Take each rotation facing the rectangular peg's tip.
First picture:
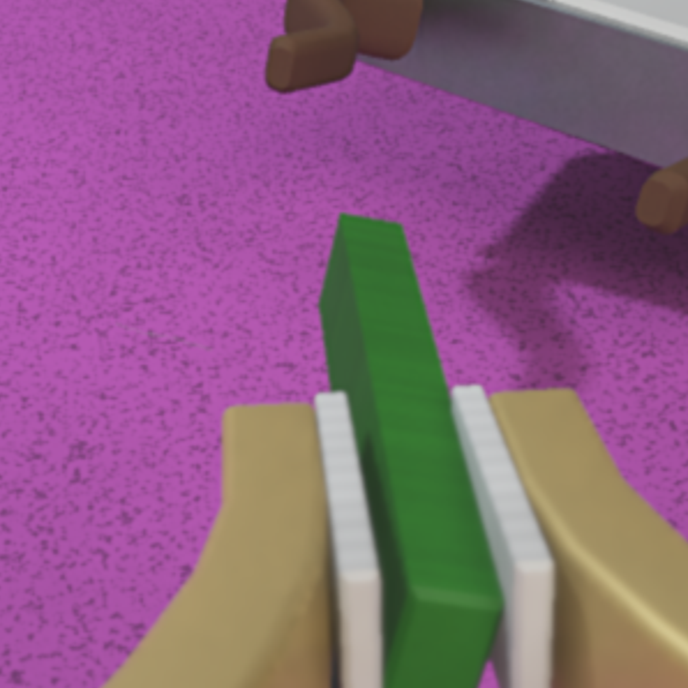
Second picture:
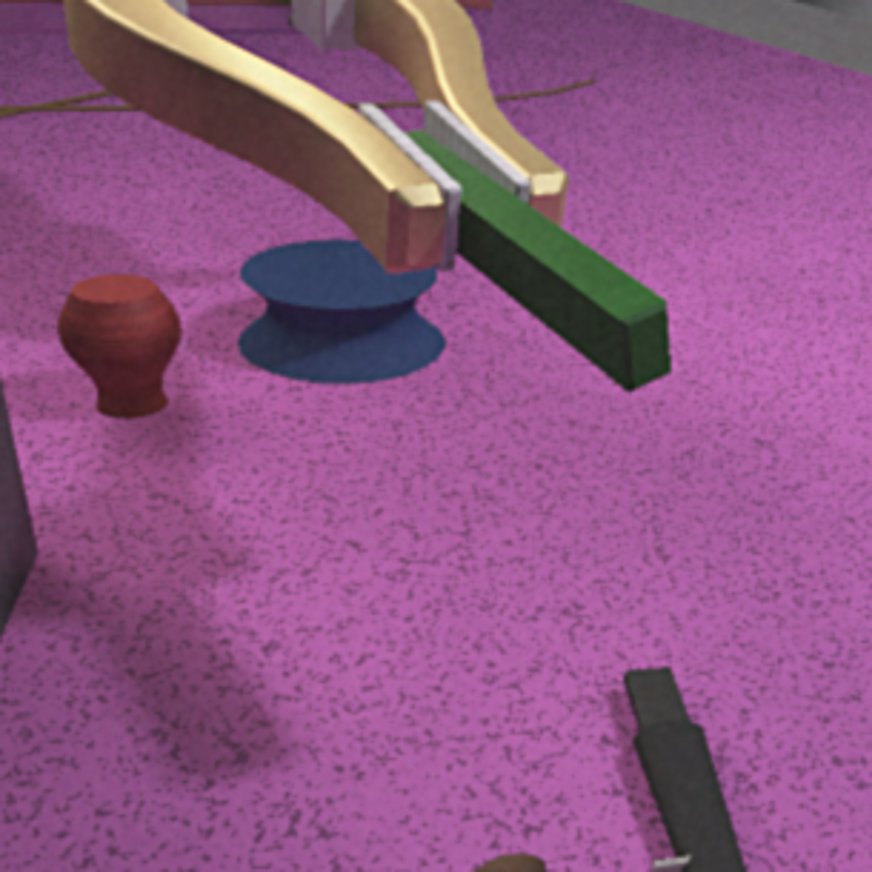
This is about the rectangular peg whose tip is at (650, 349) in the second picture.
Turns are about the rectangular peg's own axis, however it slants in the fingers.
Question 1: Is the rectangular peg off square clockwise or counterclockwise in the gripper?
counterclockwise
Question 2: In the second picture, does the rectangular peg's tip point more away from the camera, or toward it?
toward
